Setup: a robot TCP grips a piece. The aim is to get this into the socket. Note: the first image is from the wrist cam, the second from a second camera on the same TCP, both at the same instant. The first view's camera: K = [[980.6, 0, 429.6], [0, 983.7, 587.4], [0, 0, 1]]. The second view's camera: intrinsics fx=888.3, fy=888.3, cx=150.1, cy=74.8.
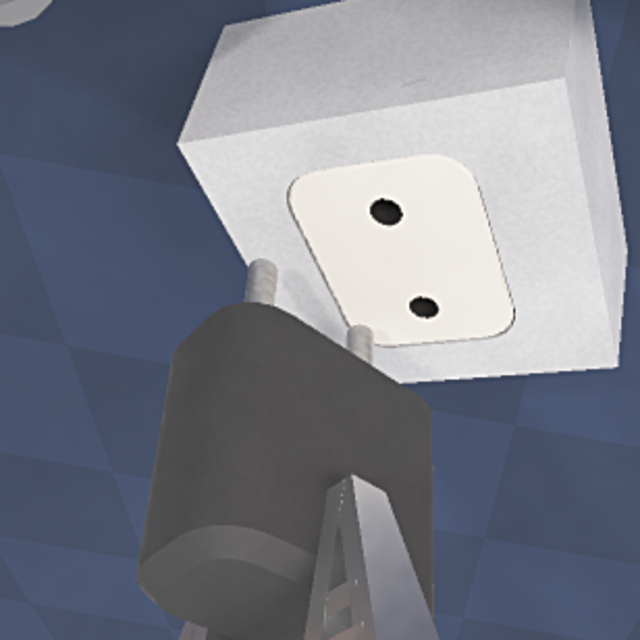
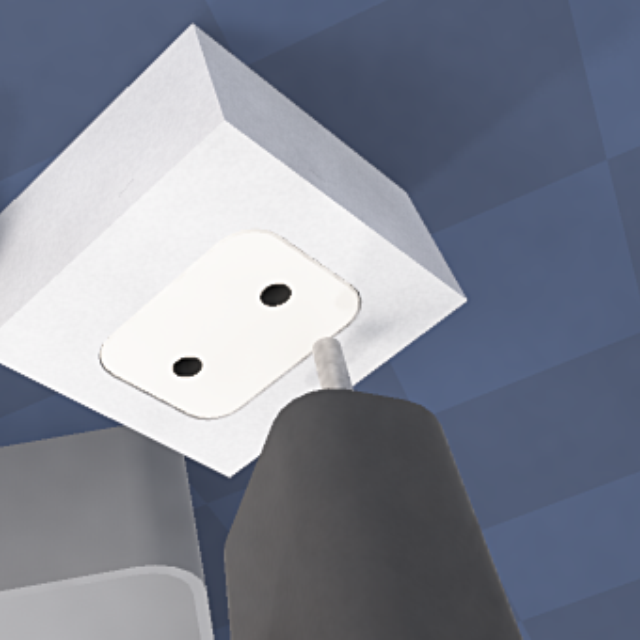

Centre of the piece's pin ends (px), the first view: (313, 301)
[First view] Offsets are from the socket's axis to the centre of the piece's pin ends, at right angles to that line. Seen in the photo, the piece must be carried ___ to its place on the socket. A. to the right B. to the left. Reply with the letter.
A
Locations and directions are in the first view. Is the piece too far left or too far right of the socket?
left
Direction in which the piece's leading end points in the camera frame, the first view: [-0.01, -0.87, 0.50]
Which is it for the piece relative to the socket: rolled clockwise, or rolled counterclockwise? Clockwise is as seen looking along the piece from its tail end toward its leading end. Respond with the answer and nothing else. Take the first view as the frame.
Counterclockwise
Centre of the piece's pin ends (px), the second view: (306, 393)
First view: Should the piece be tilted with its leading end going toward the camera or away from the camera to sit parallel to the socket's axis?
Toward
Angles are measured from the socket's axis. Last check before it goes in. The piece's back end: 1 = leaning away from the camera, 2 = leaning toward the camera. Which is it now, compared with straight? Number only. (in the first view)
2
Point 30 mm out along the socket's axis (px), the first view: (370, 421)
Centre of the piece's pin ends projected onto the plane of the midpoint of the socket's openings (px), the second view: (298, 366)
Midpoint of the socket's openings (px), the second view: (230, 331)
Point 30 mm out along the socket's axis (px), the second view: (277, 517)
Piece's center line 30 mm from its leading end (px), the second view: (345, 574)
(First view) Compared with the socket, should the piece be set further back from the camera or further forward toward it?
Further forward
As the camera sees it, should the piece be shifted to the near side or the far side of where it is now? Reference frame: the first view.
the near side
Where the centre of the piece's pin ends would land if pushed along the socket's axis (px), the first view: (320, 277)
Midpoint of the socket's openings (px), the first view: (406, 262)
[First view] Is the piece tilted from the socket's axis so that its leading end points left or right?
Left
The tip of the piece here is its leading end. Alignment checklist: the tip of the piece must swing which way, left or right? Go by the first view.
right
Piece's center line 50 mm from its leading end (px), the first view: (293, 581)
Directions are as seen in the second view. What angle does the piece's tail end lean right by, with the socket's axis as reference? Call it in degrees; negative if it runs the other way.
-5
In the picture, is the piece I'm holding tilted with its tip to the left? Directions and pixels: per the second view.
No
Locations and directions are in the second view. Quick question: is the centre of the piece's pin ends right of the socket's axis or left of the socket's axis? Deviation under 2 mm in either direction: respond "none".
Right
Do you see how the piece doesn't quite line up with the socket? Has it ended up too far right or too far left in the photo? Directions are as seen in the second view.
It's ended up too far right.
